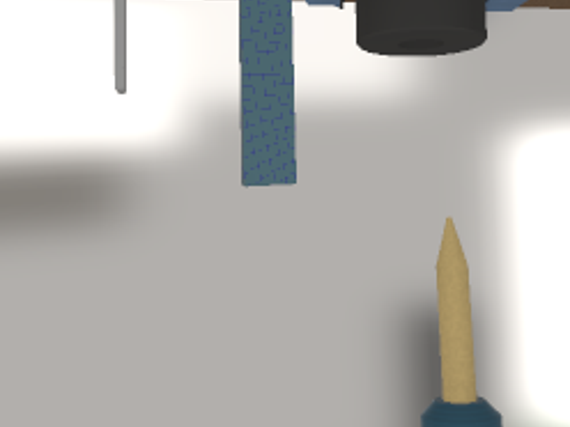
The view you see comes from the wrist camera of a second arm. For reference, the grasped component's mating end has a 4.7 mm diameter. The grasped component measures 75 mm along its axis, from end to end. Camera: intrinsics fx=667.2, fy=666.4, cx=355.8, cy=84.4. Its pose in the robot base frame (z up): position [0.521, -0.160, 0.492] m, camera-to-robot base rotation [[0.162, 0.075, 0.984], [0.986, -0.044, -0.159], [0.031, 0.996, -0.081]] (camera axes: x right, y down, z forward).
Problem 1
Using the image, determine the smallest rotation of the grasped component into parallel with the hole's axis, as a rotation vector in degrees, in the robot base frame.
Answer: [1, 6, 0]
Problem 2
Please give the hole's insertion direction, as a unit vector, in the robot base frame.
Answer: [0.08, 0.00, -1.00]
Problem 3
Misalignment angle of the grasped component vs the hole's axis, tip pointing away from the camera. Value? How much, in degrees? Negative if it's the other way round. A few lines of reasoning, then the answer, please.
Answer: Tip at (449, 217)
20 mm back along its center line: (457, 361)
If it were straight, that would be at (454, 358)
The difference has a component of 3.9 px towards the camera
At about 1.78 px/mm, that's 3.9 / 1.78 = 2.2 mm
Its back end leans asin(2.2 / 20) = 6° that way, so its tip points away from the camera
So: +6
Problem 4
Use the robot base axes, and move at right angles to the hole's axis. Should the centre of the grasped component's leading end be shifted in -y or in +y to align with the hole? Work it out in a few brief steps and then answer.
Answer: Move right ≈ -3.3 mm, along [0.05, 1.00, 0.00]
Move away from the camera ≈ 2.0 mm, along [1.00, -0.05, 0.08]
y: -3.3 × 1.0 + 2.0 × -0.05 = -3.4 mm
So: -y
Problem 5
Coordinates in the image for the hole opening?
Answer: (421, 44)
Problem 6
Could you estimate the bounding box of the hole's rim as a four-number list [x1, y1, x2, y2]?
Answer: [397, 39, 444, 49]
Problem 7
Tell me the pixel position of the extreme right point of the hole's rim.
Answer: (444, 43)
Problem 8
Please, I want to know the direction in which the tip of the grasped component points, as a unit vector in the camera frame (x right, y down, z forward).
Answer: [-0.02, -0.96, 0.27]
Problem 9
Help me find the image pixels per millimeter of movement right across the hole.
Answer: 6.3
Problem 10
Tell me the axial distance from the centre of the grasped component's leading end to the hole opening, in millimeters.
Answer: 26.9
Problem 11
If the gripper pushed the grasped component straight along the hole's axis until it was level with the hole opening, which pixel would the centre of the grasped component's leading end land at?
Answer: (442, 40)
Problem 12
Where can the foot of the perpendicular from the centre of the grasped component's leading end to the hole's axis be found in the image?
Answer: (427, 216)
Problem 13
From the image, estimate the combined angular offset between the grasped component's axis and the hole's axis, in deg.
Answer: 6
